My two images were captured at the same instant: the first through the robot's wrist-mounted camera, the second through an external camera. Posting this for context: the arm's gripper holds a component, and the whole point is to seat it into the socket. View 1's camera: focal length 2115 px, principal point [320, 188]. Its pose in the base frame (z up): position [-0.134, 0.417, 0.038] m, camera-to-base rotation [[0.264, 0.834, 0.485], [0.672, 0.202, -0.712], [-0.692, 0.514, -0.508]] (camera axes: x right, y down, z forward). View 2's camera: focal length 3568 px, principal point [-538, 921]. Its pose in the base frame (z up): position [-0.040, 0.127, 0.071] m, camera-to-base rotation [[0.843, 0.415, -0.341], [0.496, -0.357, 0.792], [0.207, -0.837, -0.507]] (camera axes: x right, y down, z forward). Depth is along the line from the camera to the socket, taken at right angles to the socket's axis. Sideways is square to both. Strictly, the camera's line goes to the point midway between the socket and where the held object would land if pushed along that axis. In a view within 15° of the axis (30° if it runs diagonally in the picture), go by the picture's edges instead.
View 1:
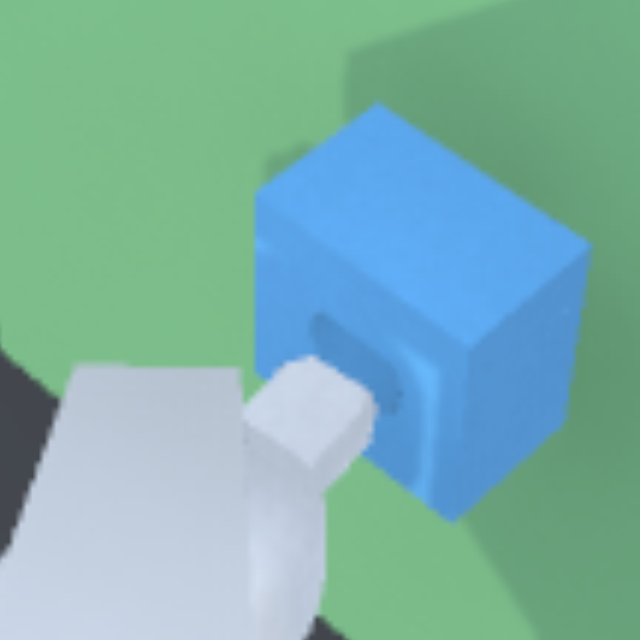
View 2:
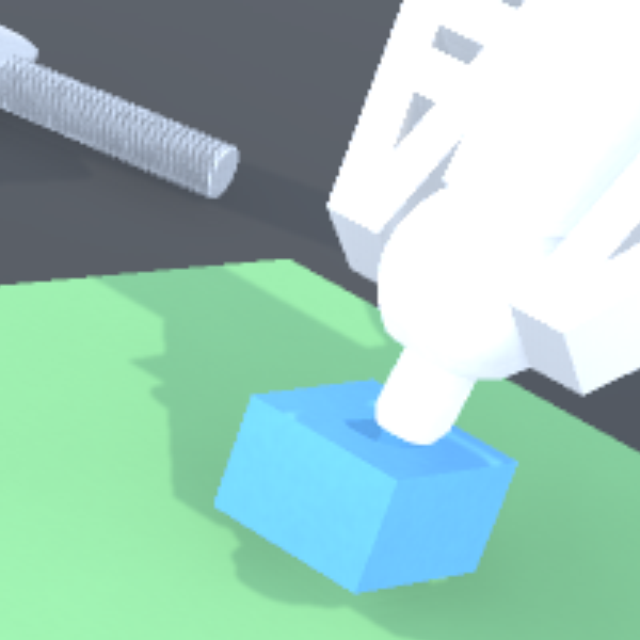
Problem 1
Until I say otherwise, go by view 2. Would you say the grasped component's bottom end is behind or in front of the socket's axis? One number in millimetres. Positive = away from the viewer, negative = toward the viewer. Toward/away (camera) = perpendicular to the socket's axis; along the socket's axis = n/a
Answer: -0.9
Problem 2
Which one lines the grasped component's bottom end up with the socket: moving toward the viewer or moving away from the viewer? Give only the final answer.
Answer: Away
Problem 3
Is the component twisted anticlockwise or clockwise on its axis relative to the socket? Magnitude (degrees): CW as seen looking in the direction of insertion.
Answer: 0 deg
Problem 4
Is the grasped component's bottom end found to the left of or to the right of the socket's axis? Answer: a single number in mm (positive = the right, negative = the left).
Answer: 1.1
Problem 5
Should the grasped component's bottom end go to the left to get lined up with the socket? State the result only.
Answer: Yes
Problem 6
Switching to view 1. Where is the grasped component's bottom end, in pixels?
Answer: [341, 387]
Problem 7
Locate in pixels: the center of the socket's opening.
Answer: [354, 361]
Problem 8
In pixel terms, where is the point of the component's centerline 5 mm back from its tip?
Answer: [271, 463]
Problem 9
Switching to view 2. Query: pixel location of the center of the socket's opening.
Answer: [385, 428]
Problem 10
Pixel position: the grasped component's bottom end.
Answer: [403, 429]
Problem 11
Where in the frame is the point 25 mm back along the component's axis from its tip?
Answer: [592, 73]
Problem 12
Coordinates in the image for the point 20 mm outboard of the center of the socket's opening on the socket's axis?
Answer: [493, 136]
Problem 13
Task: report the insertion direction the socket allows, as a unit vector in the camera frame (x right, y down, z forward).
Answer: [-0.21, 0.84, 0.51]
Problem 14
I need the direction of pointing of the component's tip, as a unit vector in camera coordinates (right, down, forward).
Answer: [-0.33, 0.80, 0.49]
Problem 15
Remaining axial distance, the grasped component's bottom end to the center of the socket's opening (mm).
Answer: 0.6 mm
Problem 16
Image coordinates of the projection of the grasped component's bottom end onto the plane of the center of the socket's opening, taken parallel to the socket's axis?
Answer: [400, 438]
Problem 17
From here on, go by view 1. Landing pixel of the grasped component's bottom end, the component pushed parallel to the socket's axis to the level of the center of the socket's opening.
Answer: [350, 379]
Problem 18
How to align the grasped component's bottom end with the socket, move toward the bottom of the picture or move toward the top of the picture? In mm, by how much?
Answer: Up, 0.5 mm
